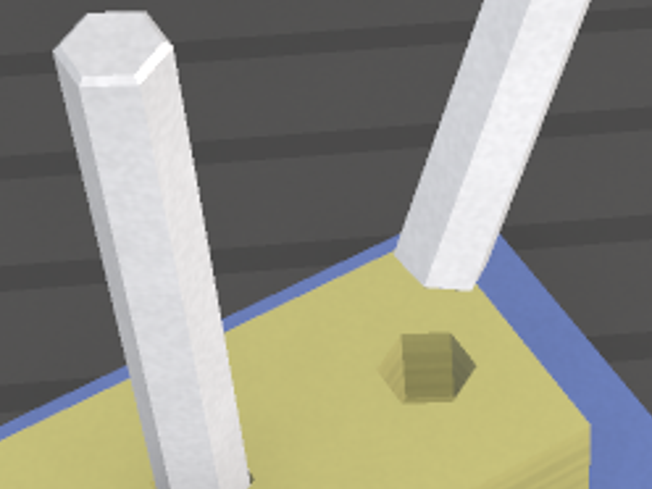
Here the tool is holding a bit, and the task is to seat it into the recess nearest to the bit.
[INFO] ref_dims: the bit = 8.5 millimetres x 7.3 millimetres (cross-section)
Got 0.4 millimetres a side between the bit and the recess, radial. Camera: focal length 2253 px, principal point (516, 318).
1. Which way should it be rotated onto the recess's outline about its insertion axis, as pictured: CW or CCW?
CW
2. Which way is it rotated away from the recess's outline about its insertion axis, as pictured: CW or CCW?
CCW
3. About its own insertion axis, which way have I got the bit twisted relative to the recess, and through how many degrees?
Counterclockwise, through 8 degrees.
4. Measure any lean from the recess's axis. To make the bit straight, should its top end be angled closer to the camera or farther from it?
It should be angled closer to the camera.
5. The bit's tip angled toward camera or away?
toward
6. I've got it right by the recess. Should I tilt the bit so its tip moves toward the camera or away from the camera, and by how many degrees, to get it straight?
Tip away from the camera, 8°
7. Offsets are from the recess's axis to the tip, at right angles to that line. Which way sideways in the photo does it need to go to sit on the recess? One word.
left
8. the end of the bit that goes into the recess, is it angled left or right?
left
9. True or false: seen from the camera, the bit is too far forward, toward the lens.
True
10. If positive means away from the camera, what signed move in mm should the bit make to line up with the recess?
+3 mm
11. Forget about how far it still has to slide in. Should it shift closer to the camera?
No
